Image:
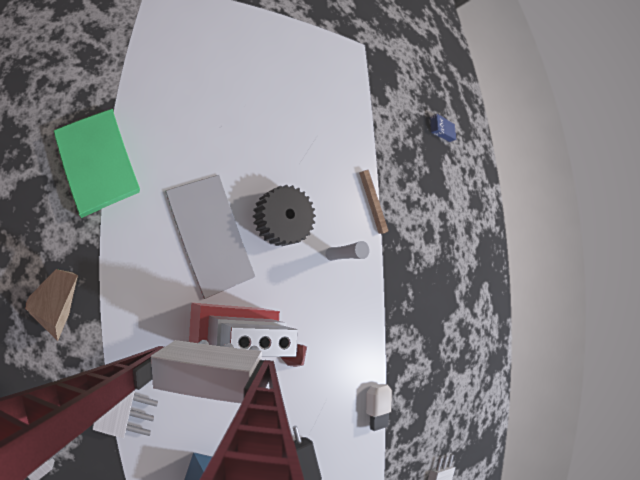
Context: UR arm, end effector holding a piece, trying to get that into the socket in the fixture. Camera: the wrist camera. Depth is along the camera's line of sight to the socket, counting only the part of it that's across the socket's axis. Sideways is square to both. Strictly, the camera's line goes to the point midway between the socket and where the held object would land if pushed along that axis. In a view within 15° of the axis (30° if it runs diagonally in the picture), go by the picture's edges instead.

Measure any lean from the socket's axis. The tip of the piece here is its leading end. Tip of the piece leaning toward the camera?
No
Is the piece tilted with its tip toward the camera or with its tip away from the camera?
It's tilted 27° with its tip away from the camera.
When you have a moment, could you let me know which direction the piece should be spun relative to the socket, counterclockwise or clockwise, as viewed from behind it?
Clockwise
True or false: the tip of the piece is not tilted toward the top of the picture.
False
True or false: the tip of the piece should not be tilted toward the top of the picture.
True
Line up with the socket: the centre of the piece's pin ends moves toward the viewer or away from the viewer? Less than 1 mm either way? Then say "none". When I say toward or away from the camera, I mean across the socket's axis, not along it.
away
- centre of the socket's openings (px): (265,342)
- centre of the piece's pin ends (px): (229,347)
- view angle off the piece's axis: 24°
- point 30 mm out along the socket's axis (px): (289,352)
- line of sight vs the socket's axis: 25°
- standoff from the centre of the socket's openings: 23.5 mm
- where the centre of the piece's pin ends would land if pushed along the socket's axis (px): (215,339)
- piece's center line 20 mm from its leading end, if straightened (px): (243,356)
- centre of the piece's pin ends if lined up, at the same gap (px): (283,350)
